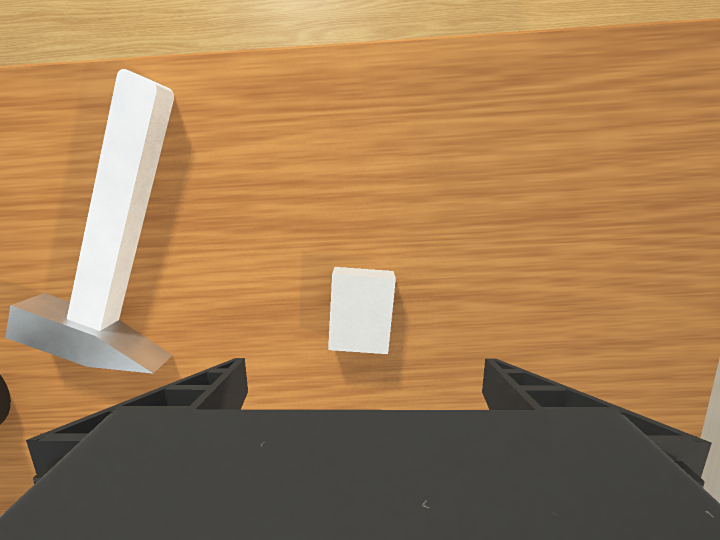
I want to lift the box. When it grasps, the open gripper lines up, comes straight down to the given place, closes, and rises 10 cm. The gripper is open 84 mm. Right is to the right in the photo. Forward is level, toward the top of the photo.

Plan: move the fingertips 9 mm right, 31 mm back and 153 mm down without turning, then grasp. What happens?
It's held firmly, and lifts cleanly.

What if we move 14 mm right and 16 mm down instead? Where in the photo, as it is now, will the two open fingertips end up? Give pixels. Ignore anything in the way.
[293, 353] and [504, 353]

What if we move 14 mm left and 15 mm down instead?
[222, 354] and [434, 354]
